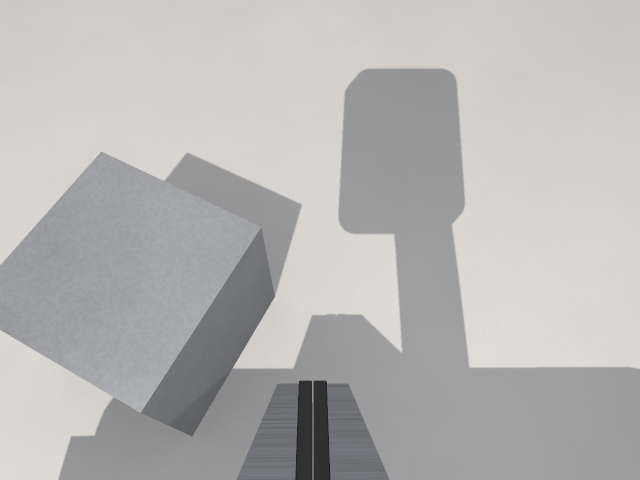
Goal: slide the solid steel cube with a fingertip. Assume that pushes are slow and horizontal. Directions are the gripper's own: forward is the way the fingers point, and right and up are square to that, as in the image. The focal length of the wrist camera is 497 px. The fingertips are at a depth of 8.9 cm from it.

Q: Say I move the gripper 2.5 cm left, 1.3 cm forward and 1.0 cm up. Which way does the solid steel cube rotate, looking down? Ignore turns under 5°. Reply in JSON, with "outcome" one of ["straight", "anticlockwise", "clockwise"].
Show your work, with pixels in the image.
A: The push goes from (312, 403) to (183, 315).
In the image, it goes mostly left.
The center of mass is at (149, 301). Projected to the push's height, it's at (136, 286).
The push's line passes through the center of mass.
Pushing left, through the center of mass, slides it with almost no turn.
Answer: {"outcome": "straight"}
